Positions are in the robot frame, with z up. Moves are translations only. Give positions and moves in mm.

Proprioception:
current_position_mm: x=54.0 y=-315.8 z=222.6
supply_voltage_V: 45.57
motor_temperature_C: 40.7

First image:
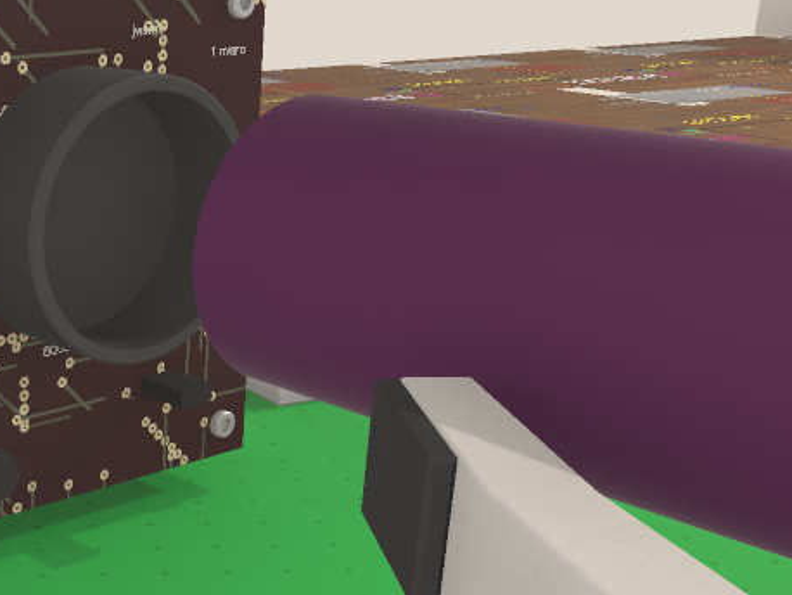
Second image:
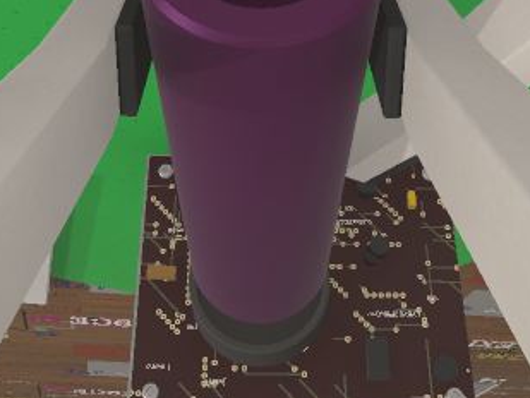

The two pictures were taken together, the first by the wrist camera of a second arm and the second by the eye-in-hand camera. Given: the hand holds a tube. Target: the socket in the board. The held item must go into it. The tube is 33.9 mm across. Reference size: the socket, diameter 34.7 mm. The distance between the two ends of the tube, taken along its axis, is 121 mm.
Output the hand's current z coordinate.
222.6 mm
